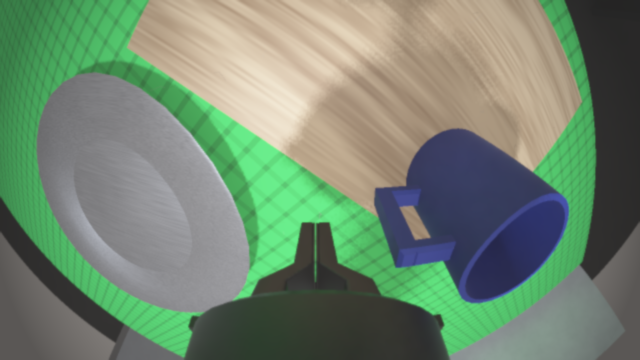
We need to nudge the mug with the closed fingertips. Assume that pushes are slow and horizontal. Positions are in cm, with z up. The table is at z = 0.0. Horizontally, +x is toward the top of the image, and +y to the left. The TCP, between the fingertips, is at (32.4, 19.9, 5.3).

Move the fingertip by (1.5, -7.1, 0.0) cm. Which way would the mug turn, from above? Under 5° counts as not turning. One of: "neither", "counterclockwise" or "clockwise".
clockwise
